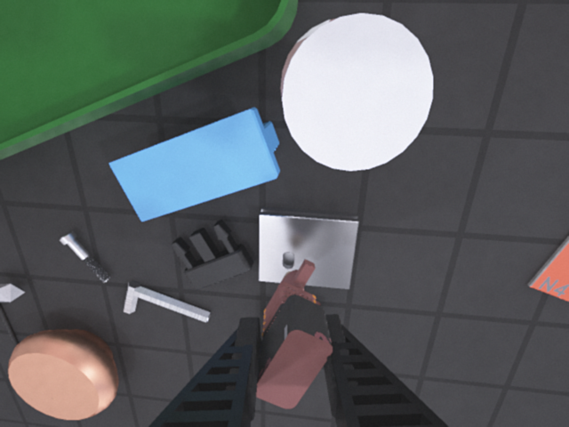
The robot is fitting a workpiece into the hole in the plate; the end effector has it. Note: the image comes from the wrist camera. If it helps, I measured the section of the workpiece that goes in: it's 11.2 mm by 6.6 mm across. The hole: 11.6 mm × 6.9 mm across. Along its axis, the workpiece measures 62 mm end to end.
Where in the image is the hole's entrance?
x=288, y=260

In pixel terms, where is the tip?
x=288, y=279

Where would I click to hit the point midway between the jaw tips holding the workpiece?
x=289, y=328

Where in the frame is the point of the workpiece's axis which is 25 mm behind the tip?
x=289, y=307

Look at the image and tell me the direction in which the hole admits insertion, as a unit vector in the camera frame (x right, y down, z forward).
[0.11, -0.39, 0.91]

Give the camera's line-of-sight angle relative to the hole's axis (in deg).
32

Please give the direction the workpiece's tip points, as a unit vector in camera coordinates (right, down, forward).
[-0.01, -0.29, 0.96]

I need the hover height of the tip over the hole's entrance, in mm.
20

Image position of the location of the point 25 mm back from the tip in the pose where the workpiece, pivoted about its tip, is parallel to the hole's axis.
x=283, y=312

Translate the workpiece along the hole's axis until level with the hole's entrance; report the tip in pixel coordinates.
x=292, y=260

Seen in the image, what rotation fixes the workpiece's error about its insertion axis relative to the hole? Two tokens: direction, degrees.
anticlockwise 26

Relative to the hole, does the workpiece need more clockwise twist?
No.

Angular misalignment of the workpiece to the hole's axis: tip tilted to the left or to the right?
Left

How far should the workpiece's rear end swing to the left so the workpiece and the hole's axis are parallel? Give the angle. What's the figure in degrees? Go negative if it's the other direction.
6

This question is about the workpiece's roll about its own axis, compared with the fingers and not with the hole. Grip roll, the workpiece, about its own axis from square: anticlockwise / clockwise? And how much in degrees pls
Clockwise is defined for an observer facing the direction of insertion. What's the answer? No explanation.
30° clockwise

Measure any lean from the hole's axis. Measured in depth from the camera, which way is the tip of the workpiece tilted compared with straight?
Away from the camera

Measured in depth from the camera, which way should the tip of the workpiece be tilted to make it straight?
Toward the camera
